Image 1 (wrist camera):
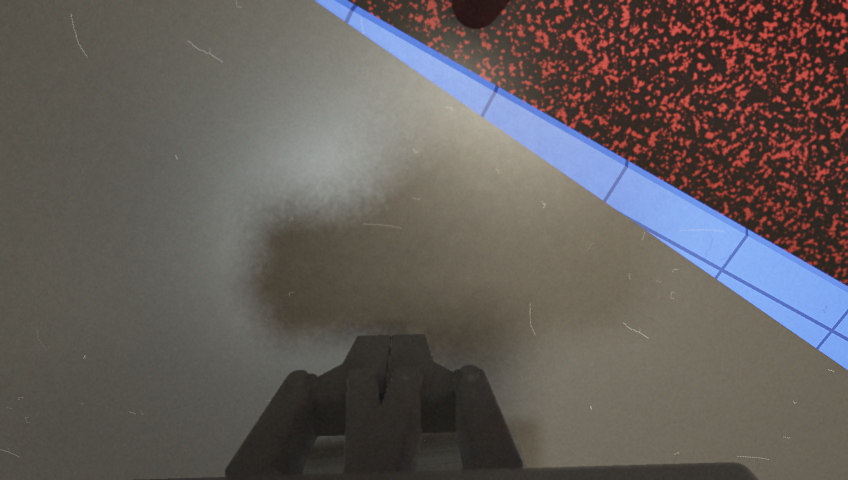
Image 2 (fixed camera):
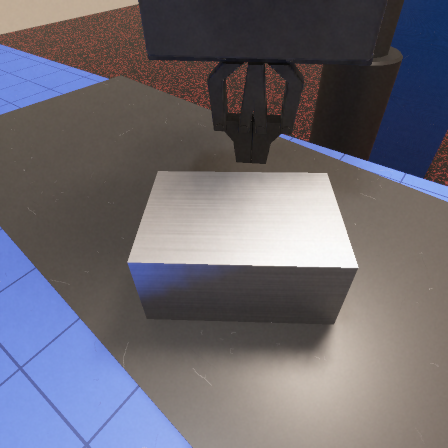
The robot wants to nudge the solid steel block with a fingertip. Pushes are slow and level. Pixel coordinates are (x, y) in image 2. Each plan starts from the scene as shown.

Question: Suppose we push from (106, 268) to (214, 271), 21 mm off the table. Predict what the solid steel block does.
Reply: It slides, and turns counterclockwise by about 25° (seen from above).

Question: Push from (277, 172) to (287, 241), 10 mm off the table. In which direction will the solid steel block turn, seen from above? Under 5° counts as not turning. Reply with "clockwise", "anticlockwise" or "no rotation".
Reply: clockwise

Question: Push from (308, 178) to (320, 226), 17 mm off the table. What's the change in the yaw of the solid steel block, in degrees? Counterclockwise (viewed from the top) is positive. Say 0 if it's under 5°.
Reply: -17

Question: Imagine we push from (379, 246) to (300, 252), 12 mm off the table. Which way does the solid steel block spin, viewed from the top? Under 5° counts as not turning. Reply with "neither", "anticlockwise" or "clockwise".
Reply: neither
